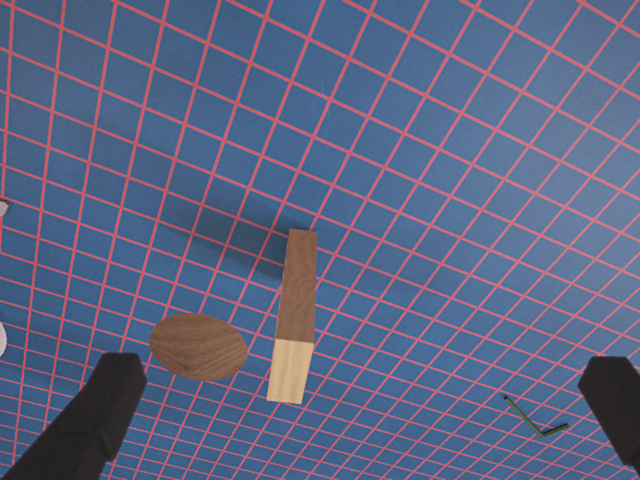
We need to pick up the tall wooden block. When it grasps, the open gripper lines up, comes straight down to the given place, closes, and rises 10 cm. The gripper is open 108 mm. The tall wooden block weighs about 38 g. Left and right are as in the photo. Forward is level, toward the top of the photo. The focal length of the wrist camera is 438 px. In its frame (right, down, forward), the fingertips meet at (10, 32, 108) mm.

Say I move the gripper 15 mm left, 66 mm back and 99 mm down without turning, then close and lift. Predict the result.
It's held firmly, and lifts cleanly.

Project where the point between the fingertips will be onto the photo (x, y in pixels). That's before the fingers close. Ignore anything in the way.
(313, 304)

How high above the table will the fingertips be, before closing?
53 mm

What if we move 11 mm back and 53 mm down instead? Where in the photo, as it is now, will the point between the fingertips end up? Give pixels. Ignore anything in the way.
(350, 272)

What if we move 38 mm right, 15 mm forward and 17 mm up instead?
(566, 386)

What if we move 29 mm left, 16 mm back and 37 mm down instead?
(265, 313)

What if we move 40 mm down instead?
(353, 272)

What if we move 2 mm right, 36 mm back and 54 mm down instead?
(352, 323)

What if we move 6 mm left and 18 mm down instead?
(336, 317)

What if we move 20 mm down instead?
(357, 314)

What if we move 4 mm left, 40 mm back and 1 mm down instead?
(340, 457)
